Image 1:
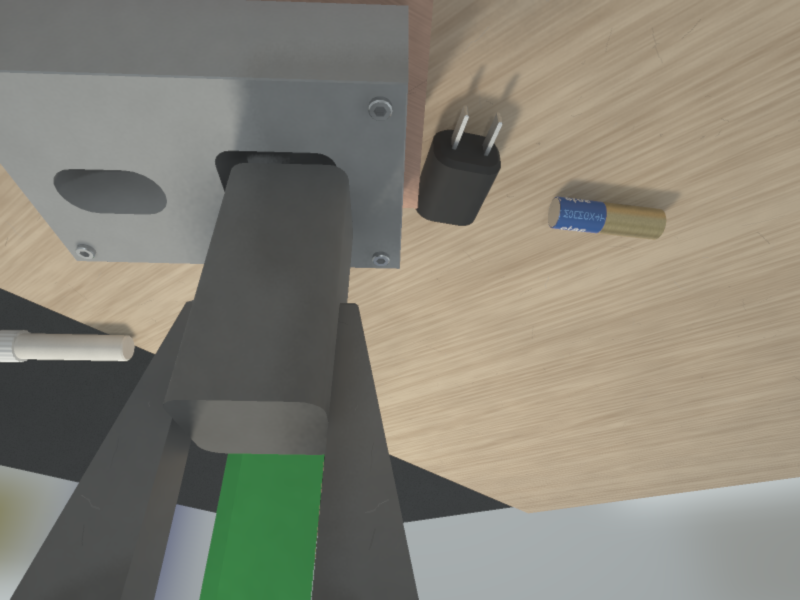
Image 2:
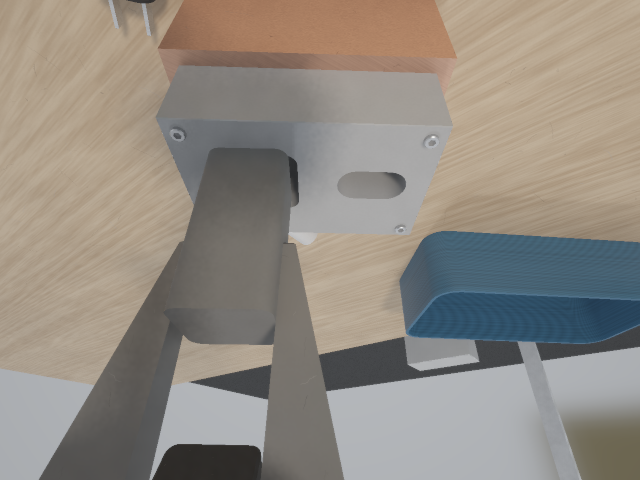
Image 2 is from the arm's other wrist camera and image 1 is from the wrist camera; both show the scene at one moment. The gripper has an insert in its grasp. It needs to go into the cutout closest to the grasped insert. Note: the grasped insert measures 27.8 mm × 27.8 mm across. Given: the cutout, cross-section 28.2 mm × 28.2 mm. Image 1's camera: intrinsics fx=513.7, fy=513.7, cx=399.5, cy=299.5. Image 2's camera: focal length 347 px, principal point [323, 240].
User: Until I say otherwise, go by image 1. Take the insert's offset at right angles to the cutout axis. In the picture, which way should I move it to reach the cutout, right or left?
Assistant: left
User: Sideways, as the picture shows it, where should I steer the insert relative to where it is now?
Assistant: Further left
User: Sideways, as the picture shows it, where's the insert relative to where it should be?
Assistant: Too far right
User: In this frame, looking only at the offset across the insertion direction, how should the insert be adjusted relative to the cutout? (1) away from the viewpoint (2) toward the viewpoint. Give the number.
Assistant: 2
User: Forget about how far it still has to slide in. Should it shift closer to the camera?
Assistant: Yes
